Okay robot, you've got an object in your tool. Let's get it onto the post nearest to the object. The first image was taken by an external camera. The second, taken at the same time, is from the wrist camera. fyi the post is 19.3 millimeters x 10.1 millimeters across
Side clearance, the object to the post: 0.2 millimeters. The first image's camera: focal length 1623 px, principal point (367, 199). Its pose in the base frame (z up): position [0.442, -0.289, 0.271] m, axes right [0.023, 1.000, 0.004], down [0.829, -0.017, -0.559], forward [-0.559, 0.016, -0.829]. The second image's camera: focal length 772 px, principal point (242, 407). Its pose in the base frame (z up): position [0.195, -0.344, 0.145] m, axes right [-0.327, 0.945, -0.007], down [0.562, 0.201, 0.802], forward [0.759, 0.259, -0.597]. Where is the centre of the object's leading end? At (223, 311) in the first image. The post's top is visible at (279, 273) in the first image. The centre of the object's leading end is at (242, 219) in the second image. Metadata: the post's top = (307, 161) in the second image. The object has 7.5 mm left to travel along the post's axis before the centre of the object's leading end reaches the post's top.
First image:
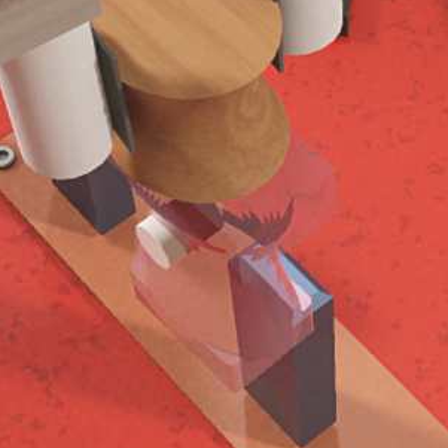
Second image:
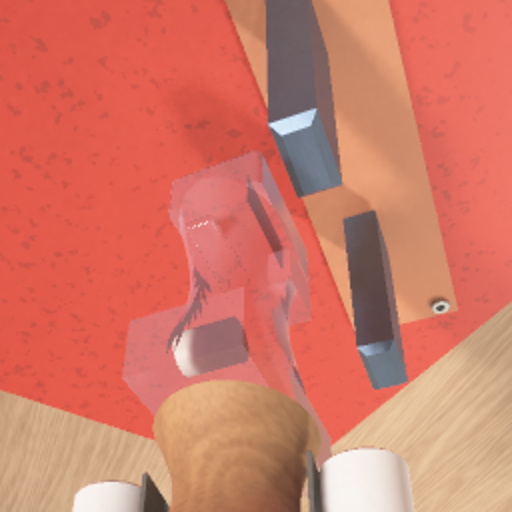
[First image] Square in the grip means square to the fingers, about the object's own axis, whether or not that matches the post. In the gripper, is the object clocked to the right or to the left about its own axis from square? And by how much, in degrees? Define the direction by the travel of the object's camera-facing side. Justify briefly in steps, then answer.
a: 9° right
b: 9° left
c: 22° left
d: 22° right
Across its leading end, its midline runs from (182, 344) to (263, 280)
Square in the fingers, that would run from (177, 338) to (268, 285)
So it's rolled about 9° to the right
Answer: a
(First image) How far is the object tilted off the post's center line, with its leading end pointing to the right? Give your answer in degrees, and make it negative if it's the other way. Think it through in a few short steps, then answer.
Leading end at (223, 311)
50 mm back along its center line: (198, 146)
If it were straight, that would be at (201, 149)
The difference has a component of 2.8 px to the left
At about 6.5 px/mm, that's 2.8 / 6.5 = 0.4 mm
Its back end leans asin(0.4 / 50) = 0° that way
Answer: 0
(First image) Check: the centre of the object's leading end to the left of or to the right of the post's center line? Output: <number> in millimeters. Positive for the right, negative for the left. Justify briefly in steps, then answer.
Leading end at (223, 311), post at (279, 273)
Gap along the axis ≈ 7.5 mm
Pushed straight on, it lands at (226, 332)
Its miss has a component of 59.0 px to the left
Scale that way ≈ 5.39 px/mm
Offset = 59.0 / 5.39 = 10.9 mm
Answer: -10.9
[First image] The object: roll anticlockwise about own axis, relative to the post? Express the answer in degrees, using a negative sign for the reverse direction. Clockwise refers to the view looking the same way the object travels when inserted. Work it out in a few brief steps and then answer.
Across its leading end, its midline runs from (182, 344) to (263, 280)
Matched to the post, that would run from (181, 342) to (265, 281)
So it's rolled about 2° anticlockwise
Answer: 2
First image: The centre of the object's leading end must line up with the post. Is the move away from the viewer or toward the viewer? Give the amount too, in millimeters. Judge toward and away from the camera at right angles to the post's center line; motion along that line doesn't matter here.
Away, 11.3 mm
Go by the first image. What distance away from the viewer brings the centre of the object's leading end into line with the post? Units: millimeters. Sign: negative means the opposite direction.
11.3
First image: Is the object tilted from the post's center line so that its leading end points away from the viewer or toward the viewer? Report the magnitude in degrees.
Toward, 1°
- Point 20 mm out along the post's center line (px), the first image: (275, 214)
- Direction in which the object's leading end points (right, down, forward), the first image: [0.01, 0.57, 0.82]
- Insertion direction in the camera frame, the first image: [0.00, 0.56, 0.83]
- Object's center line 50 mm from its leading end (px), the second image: (238, 411)
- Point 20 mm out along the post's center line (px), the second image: (311, 226)
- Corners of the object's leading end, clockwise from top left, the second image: (169, 180), (259, 147), (308, 254), (227, 279)
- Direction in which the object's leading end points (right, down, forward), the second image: [0.01, -0.79, 0.61]
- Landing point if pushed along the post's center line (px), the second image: (242, 196)
